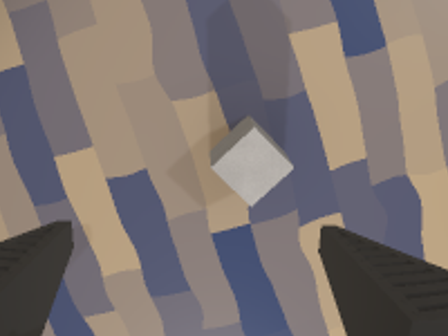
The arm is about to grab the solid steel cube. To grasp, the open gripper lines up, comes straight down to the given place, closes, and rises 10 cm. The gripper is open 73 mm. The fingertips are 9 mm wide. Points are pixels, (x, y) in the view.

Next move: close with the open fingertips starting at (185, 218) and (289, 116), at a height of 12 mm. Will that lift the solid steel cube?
Yes.
